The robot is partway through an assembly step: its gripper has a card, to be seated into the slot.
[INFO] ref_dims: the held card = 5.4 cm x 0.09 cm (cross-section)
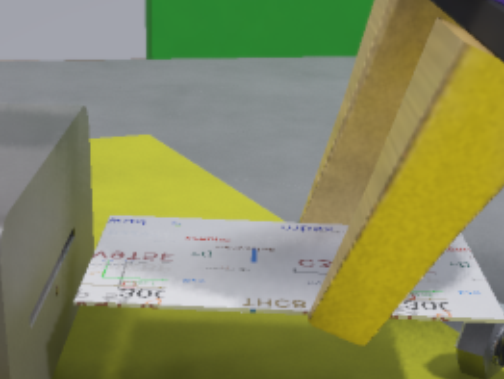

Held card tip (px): (93, 255)
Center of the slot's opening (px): (54, 271)
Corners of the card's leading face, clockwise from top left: (109, 216), (109, 220), (74, 302), (74, 298)
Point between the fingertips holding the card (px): (326, 280)
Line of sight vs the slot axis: 80°
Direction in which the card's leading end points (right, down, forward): [-1.00, -0.05, 0.02]
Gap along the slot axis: 6.9 mm
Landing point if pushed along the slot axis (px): (62, 254)
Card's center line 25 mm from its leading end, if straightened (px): (205, 258)
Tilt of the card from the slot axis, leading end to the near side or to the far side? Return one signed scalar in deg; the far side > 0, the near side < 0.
1
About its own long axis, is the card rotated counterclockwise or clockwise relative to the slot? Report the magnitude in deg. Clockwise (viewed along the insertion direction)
1° counterclockwise
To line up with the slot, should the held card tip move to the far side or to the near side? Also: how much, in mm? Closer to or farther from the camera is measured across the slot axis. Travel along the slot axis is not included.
Can't tell exactly from this view: probably between 14.0 mm to the near side and 4.0 mm to the near side. A closer look or another angle would help.
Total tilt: 1°
